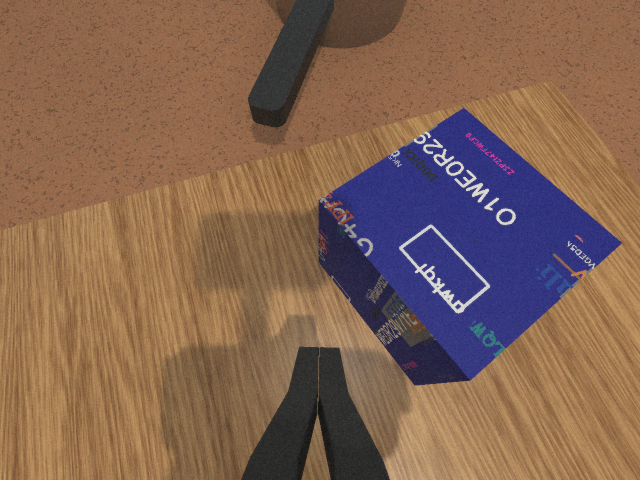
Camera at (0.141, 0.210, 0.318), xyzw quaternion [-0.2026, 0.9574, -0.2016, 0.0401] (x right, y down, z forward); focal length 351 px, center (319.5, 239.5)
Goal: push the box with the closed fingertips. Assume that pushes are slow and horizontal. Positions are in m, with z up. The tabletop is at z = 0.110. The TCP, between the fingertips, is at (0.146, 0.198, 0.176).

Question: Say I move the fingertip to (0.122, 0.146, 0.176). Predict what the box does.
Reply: It slides along with almost no turn.

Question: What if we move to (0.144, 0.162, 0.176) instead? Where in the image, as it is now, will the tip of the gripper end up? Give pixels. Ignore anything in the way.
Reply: (358, 278)

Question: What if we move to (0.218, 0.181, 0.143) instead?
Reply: (205, 274)

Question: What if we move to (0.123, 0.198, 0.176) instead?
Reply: (375, 384)

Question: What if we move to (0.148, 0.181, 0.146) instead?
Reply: (329, 328)

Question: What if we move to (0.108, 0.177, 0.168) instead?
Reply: (424, 350)

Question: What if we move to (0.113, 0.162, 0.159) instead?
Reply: (418, 316)

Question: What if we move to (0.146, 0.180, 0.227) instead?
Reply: (346, 276)
